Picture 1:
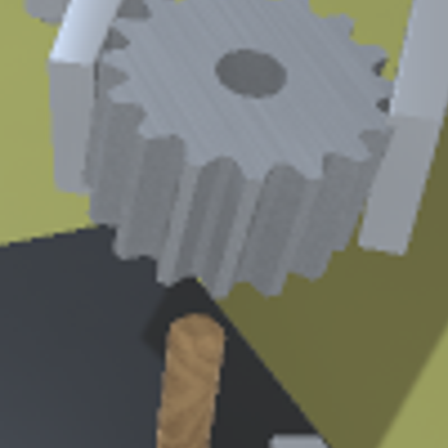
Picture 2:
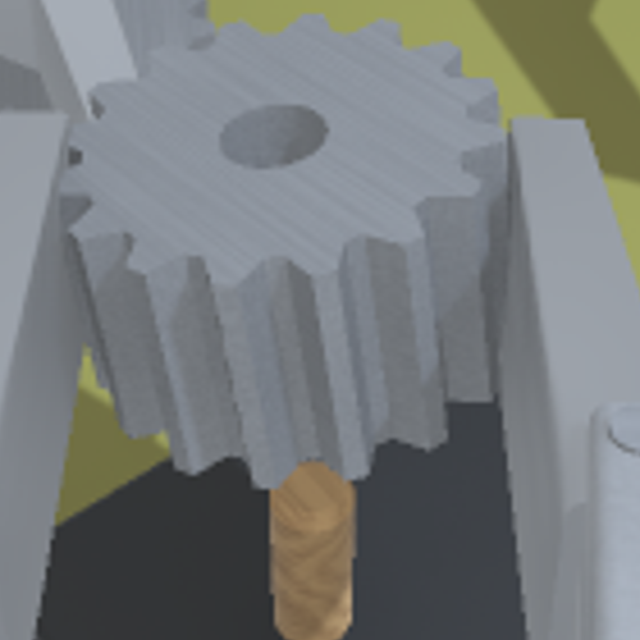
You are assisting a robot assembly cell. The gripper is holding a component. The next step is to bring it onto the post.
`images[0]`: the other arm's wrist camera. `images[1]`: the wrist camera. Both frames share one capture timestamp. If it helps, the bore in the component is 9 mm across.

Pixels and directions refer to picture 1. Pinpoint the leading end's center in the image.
[217, 194]

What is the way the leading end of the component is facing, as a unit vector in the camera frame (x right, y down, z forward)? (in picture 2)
[0.11, 0.85, 0.51]

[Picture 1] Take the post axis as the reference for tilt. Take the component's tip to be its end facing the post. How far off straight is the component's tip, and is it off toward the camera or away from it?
12°, away from the camera

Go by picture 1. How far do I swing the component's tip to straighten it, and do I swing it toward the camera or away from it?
12°, toward the camera

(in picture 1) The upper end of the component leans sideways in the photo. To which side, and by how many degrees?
Right, 6°

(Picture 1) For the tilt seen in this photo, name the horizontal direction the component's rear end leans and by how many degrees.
Right, 6°

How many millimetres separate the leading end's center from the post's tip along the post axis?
24 mm

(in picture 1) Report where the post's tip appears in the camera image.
[198, 326]

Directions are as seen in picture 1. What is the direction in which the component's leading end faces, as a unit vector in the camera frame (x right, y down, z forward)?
[-0.05, 0.59, 0.80]

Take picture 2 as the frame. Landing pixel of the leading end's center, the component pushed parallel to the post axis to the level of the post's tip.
[308, 482]

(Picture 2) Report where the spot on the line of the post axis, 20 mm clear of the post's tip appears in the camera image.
[310, 368]

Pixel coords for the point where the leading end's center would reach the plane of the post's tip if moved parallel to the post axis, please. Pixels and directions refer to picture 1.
[199, 329]

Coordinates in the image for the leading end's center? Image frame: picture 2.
[306, 333]

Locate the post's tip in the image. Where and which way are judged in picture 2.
[311, 488]

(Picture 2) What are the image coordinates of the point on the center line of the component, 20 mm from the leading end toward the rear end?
[275, 151]

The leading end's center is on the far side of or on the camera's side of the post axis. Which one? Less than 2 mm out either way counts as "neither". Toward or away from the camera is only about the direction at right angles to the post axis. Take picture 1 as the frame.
neither

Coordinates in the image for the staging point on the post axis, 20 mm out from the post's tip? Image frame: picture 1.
[213, 216]

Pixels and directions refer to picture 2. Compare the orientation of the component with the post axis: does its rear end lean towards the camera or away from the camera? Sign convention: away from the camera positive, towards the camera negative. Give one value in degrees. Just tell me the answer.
11

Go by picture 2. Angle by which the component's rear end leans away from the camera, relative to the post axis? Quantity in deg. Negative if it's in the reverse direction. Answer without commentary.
11
